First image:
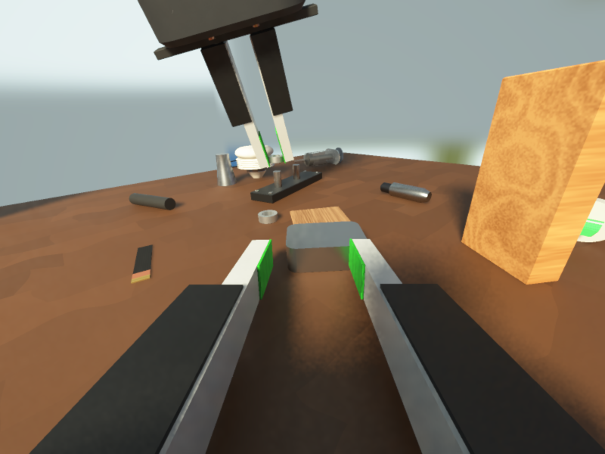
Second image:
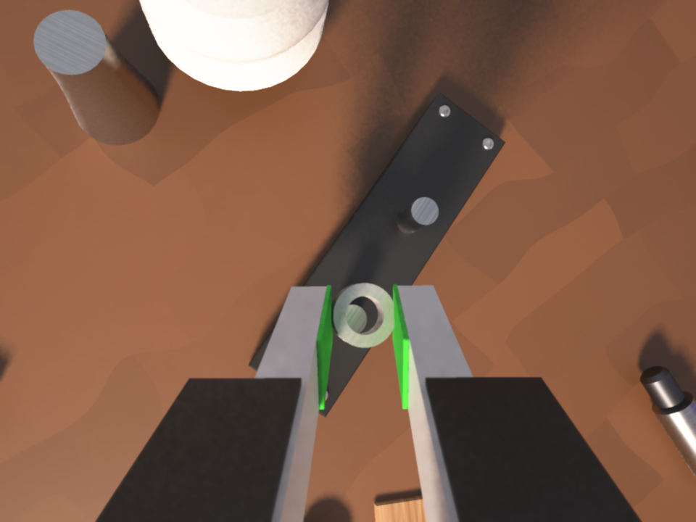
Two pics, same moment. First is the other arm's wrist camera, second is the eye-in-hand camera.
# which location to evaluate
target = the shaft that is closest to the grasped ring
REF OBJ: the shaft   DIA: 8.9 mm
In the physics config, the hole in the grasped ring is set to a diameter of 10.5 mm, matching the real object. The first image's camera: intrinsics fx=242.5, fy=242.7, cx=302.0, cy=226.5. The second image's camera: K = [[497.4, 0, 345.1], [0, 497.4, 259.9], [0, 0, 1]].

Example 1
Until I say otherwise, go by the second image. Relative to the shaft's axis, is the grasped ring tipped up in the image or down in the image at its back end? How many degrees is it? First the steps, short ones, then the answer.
Leading end at (360, 314)
10 mm back along its center line: (367, 315)
If it were straight, that would be at (367, 314)
The difference has a component of 0.9 px down in the image
At about 3.82 px/mm, that's 0.9 / 3.82 = 0.2 mm
Its back end leans asin(0.2 / 10) = 1° that way, so its leading end points up in the image
=> 1° down
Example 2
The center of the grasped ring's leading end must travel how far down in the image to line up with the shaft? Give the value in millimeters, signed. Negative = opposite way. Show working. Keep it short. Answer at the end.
Leading end at (360, 314), shaft at (352, 319)
Gap along the axis ≈ 10.4 mm
Pushed straight on, it lands at (353, 313)
Its miss has a component of 5.6 px up in the image
Scale that way ≈ 3.31 px/mm
Offset = 5.6 / 3.31 = 1.7 mm
=> +1.7
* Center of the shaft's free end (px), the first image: (276, 171)
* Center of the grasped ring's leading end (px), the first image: (276, 161)
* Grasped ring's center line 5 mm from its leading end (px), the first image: (276, 157)
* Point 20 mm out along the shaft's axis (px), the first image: (275, 153)
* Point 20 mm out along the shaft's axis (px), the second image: (365, 321)
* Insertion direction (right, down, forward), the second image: [-0.16, 0.09, 0.98]
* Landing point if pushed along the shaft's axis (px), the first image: (277, 170)
